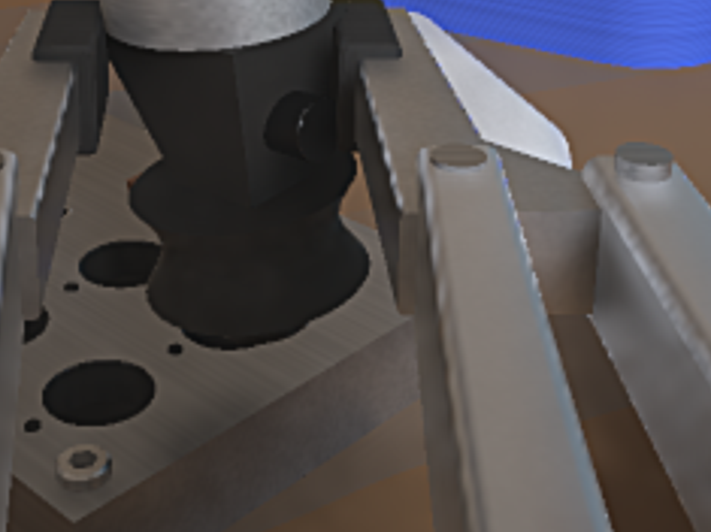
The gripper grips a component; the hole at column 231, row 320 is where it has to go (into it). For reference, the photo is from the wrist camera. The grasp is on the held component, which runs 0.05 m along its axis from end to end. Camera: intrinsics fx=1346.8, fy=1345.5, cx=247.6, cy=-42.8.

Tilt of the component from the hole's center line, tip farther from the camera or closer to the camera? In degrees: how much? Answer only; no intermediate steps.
0°
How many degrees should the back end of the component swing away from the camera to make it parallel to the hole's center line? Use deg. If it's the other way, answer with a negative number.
0
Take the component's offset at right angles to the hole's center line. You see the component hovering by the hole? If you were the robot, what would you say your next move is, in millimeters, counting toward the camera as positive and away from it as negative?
-13 mm
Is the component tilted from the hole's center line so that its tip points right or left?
Right
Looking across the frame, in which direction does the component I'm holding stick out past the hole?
To the right.
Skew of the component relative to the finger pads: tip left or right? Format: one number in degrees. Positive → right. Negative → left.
8
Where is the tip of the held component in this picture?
(264, 316)
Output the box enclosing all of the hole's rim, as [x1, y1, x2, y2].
[181, 294, 281, 349]
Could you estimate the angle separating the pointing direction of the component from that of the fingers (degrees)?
90°
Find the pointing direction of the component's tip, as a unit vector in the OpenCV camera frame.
[0.14, 0.95, 0.28]
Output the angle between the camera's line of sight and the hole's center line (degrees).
58°
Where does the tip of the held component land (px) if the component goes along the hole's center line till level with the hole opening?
(266, 379)
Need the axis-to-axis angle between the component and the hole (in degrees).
7°
